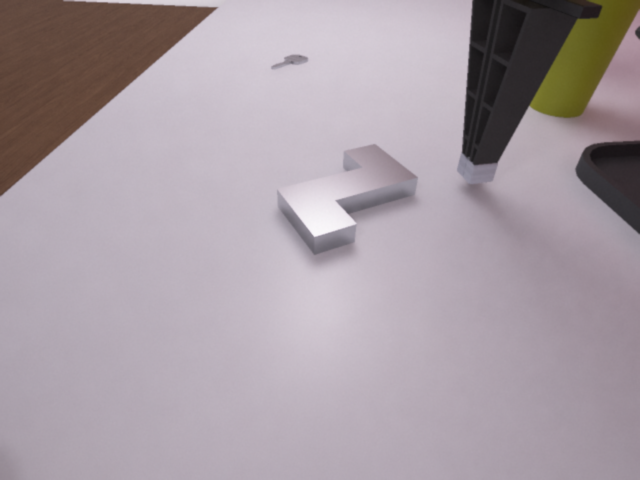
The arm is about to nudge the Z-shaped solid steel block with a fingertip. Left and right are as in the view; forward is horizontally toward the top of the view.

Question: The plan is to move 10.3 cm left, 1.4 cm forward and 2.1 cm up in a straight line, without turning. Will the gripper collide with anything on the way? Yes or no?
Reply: No
